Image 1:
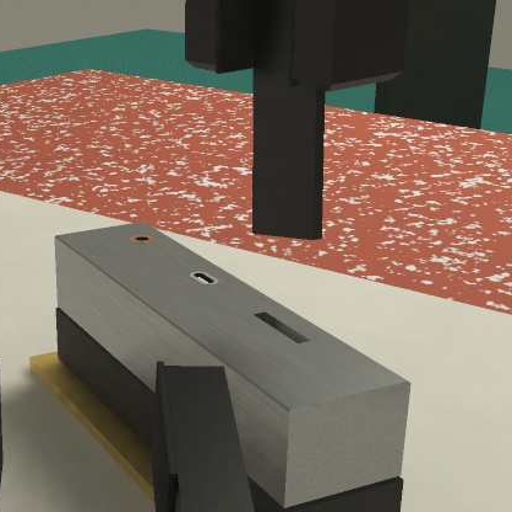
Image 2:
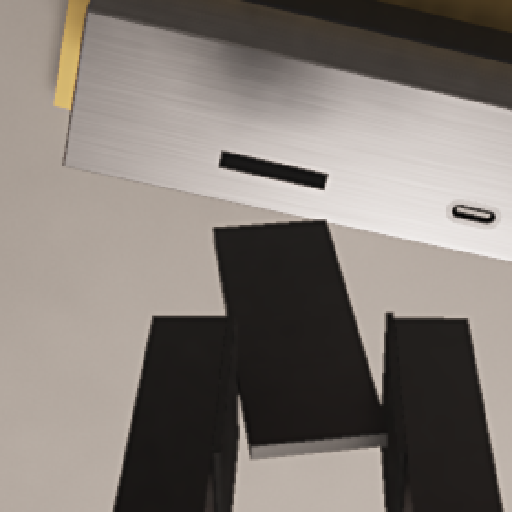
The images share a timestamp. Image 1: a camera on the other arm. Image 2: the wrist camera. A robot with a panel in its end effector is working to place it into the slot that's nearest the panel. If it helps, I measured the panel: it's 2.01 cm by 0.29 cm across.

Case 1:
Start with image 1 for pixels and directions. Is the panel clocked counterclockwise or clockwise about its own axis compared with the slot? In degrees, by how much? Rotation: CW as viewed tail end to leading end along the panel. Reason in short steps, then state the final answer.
Across its leading end, its midline runs from [256, 233] to [317, 239]
Matched to the slot, that would run from [263, 232] to [310, 240]
So it's rolled about 13° counterclockwise
Final answer: 13 deg counterclockwise
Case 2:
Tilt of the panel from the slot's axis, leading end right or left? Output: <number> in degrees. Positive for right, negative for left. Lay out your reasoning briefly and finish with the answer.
Leading end at [286, 236]
50 mm back along its center line: [289, 17]
If it were straight, that would be at [297, 18]
The difference has a component of 8.2 px left
At about 4.51 px/mm, that's 8.2 / 4.51 = 1.8 mm
Its tail end leans asin(1.8 / 50) = 2° that way, so its leading end points right
Final answer: 2
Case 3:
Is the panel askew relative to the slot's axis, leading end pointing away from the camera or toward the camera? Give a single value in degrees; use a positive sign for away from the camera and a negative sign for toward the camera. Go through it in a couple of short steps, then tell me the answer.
If it were straight, the panel would be seen about 72° from end-on
It's seen about 83° from end-on
Its tail end leans 83 - 72 = 11° away from the camera, so its leading end points toward the camera
Final answer: -11
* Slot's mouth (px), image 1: [281, 327]
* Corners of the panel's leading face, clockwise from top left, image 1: [252, 234], [260, 232], [321, 239], [313, 240]
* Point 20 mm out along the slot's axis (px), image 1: [284, 250]
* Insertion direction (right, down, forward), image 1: [0.03, 0.91, 0.42]
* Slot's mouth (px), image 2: [273, 170]
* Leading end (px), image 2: [269, 229]
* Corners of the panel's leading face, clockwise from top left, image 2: [212, 226], [326, 218], [326, 232], [212, 240]
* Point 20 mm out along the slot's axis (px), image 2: [270, 219]
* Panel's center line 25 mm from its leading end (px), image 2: [290, 317]
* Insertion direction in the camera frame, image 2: [-0.01, -0.53, 0.85]
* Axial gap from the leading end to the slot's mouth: 23.5 mm
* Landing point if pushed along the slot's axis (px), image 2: [273, 171]
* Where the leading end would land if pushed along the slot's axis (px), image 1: [281, 327]
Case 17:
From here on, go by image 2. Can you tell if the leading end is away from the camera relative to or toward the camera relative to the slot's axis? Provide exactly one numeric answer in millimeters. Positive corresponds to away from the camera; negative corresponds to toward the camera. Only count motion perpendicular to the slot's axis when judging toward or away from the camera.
0.1
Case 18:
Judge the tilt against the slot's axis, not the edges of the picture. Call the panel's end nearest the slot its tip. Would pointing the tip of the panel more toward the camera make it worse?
Yes
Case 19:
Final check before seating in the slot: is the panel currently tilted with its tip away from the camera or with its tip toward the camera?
It is tilted with its tip 6° toward the camera.
